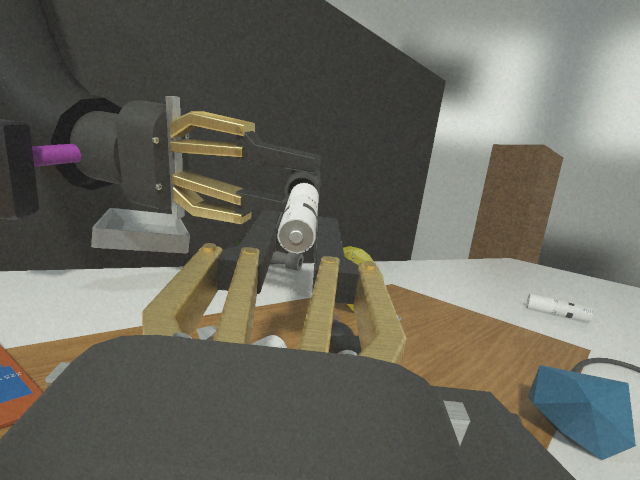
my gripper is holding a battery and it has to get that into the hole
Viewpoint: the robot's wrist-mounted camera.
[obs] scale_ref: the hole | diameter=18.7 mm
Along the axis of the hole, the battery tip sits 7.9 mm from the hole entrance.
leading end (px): x=304, y=196
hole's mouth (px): x=302, y=192
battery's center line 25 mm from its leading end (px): x=301, y=209
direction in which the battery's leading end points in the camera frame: [0.02, -0.40, 0.92]
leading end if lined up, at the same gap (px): x=301, y=195
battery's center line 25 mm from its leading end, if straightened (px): x=301, y=209
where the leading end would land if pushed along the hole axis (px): x=305, y=193
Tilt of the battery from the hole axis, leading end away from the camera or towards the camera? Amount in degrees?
0.0°
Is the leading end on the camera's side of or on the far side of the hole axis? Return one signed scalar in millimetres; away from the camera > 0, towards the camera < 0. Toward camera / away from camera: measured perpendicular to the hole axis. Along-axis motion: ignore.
+0.3
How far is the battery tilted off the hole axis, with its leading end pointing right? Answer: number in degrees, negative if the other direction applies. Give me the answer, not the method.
0.0
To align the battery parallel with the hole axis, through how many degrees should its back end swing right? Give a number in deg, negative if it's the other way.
0.0
